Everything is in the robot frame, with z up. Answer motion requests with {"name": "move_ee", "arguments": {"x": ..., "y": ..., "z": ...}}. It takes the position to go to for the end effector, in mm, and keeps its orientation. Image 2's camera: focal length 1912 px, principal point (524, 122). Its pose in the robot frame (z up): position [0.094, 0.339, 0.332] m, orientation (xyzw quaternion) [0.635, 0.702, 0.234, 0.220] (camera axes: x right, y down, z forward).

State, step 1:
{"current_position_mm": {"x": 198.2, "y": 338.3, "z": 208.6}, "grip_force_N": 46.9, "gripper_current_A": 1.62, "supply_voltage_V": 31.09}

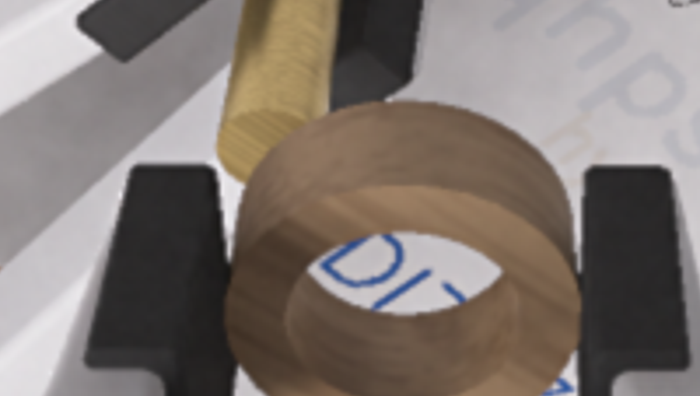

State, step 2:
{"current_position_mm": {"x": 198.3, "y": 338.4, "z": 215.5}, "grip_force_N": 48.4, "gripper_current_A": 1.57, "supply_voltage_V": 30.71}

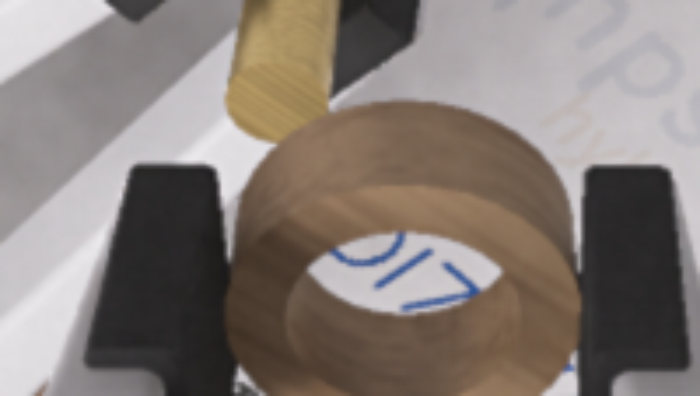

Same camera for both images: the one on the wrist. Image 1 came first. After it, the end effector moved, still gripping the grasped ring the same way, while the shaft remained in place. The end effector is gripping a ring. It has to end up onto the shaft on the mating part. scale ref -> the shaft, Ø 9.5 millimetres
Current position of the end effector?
{"x": 198.3, "y": 338.4, "z": 215.5}
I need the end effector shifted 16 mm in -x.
{"name": "move_ee", "arguments": {"x": 182.3, "y": 338.4, "z": 215.5}}
